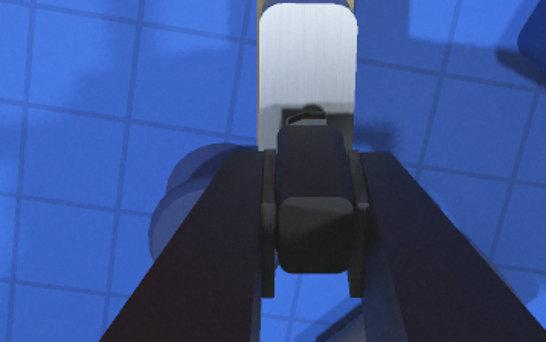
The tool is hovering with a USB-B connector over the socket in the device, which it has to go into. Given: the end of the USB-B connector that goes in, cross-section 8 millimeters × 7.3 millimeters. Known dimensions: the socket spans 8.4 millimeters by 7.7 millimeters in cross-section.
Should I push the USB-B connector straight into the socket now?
Yes. It's lined up and straight, so slide it straight in.
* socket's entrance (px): [306, 132]
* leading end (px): [307, 137]
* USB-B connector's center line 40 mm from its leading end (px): [315, 232]
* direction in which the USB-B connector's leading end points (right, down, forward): [-0.04, -0.29, 0.96]
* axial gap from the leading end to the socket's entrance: 2.9 mm
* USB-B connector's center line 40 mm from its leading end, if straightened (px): [315, 232]
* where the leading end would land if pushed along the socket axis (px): [306, 132]
